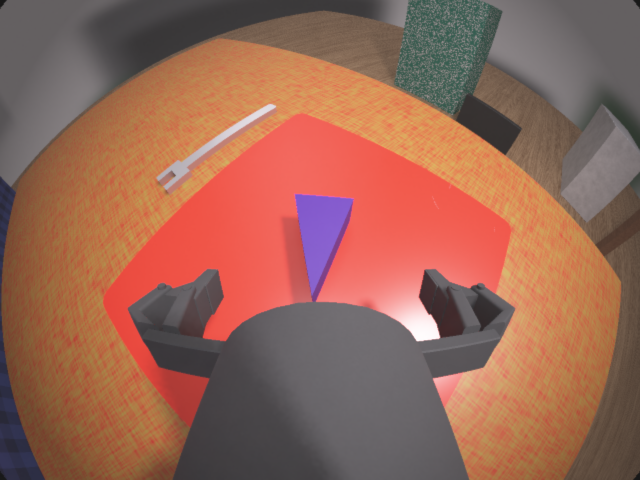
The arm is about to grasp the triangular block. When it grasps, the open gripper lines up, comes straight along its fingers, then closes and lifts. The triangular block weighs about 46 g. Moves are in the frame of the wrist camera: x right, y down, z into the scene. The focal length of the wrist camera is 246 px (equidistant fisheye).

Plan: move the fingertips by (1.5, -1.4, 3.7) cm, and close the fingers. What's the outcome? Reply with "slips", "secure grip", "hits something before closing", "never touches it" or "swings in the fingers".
secure grip

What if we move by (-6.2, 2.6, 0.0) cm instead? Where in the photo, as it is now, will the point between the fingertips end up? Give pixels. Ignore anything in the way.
(213, 327)

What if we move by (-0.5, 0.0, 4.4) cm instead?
(314, 274)
